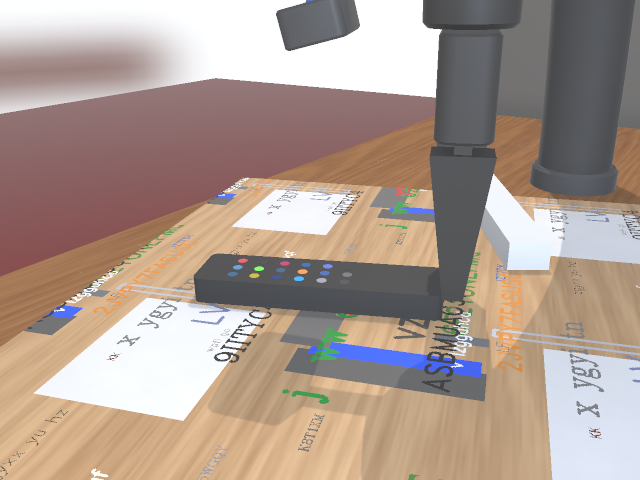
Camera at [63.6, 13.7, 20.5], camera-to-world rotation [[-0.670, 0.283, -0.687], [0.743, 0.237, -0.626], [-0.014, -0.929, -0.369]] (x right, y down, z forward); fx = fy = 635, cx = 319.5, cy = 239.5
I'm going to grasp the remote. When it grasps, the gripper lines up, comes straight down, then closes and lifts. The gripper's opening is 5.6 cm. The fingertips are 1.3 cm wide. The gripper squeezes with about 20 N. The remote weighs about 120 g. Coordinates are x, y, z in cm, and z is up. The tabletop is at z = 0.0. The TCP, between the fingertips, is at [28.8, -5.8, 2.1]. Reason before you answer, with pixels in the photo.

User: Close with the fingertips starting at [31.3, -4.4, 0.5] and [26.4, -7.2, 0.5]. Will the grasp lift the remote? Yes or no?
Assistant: Open fingertips: [450, 319] and [452, 282]
Their height above the table: 0.5 cm
Way in: clear.
The fingers overlap it by 1.3 cm from their tips.
They meet a corner or a slope.
That's too steep for friction to hold.
Answer: No
